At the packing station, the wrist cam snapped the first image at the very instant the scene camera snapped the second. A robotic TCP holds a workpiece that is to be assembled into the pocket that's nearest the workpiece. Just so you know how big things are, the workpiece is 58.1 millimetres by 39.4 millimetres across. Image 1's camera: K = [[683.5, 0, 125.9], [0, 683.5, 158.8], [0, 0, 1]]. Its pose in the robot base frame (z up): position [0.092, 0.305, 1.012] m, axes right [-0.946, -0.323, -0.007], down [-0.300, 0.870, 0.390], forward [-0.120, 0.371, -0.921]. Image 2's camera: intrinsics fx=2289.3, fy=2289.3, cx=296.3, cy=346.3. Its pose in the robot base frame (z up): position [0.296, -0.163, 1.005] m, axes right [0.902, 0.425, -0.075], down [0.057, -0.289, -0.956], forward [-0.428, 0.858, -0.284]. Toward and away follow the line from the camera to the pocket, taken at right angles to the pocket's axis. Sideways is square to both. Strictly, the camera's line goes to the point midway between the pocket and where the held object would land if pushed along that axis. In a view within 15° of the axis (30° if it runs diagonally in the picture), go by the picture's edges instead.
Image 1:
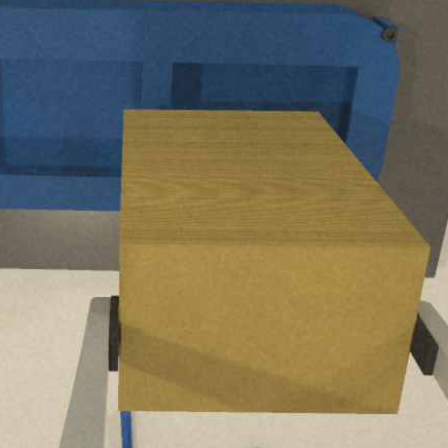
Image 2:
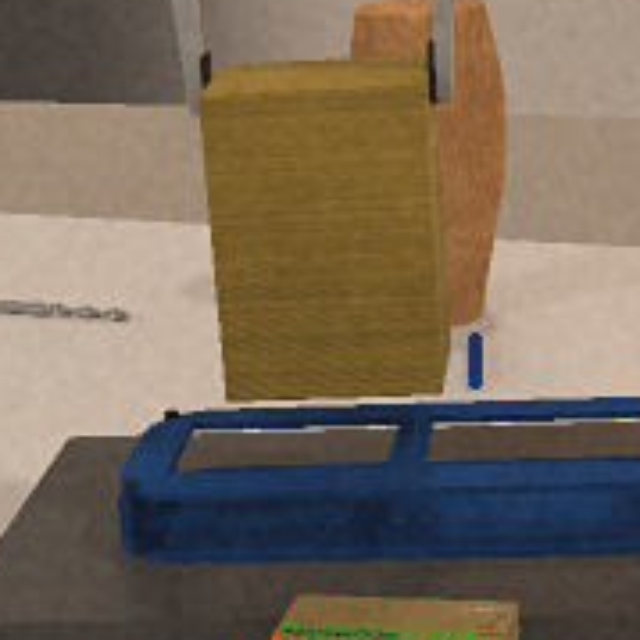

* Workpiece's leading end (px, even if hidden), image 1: (216, 170)
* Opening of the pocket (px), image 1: (259, 124)
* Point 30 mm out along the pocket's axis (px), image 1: (277, 160)
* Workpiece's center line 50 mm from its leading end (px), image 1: (240, 250)
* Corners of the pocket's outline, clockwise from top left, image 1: (172, 62), (359, 66), (340, 182), (167, 178)
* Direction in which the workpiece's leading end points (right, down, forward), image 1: [0.01, -0.37, 0.93]
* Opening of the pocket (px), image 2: (286, 444)
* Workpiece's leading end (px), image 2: (341, 375)
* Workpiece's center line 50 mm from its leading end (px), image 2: (327, 198)
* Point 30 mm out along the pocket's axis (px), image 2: (277, 339)
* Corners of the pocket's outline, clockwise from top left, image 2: (193, 424), (400, 418), (386, 467), (166, 473)
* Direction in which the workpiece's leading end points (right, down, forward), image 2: [0.08, 0.95, 0.30]
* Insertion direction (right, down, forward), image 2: [0.08, 0.96, 0.28]
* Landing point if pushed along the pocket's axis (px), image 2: (345, 431)
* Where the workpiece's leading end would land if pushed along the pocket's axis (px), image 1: (211, 150)
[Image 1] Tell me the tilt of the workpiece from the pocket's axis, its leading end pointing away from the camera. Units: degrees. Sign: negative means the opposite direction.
+1
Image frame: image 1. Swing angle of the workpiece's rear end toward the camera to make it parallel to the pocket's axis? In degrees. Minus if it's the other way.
-1
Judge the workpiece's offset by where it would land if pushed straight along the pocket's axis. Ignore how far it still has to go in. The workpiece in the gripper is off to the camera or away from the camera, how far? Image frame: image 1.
Away from the camera, 2.5 mm.
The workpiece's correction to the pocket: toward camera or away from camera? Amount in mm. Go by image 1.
Toward camera, 2.5 mm.
